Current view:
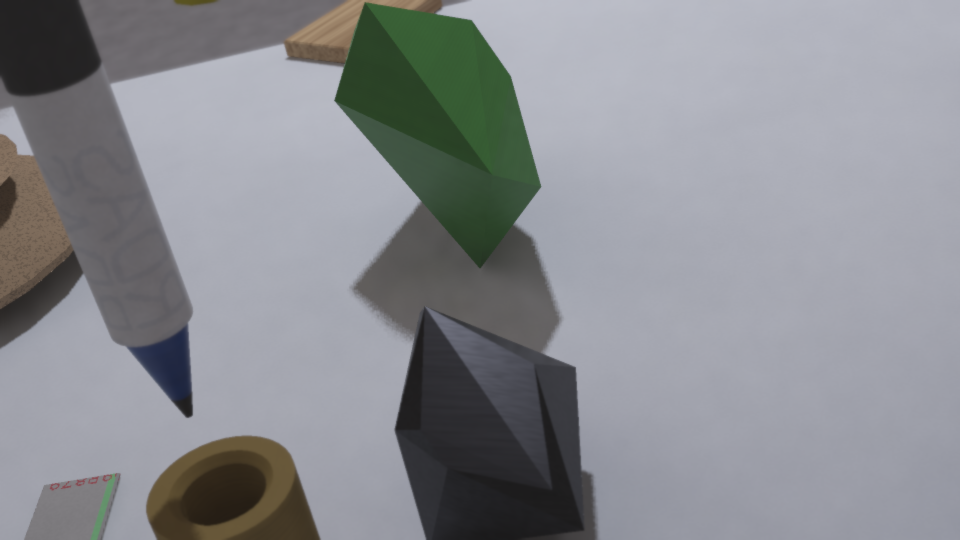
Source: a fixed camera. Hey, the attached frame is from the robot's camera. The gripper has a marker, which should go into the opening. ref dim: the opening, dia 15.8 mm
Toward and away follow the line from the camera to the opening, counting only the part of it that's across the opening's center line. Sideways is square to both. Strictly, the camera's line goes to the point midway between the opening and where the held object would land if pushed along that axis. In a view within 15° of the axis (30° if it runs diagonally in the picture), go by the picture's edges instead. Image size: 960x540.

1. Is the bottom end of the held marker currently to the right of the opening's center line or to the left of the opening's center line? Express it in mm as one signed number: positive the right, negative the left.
-0.5
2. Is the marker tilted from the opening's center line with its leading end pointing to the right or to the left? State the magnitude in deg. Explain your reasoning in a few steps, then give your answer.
Leading end at [189, 415]
50 mm back along its center line: [95, 179]
If it were straight, that would be at [95, 179]
The difference has a component of 0.0 px to the left
At about 6.43 px/mm, that's 0.0 / 6.43 = 0.0 mm
Its rear end leans asin(0.0 / 50) = 0° that way
So: 0 degrees
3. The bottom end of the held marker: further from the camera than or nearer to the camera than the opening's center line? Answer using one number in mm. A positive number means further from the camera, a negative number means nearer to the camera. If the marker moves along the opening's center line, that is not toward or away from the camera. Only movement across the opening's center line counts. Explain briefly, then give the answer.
Leading end at [189, 415], opening at [220, 486]
Gap along the axis ≈ 8.9 mm
Pushed straight in, it lands at [203, 451]
Its miss has a component of 39.6 px further from the camera
Scale that way ≈ 3.36 px/mm
Offset = 39.6 / 3.36 = 11.8 mm
So: 11.8
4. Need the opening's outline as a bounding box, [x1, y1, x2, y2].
[177, 456, 263, 518]
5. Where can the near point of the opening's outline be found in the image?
[231, 513]
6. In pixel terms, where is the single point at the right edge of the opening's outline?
[262, 469]
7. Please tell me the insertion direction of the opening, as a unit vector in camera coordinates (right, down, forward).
[0.17, 0.82, 0.54]
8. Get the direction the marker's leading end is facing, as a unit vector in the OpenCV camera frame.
[0.17, 0.82, 0.54]
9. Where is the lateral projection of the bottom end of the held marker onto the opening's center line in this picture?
[206, 450]
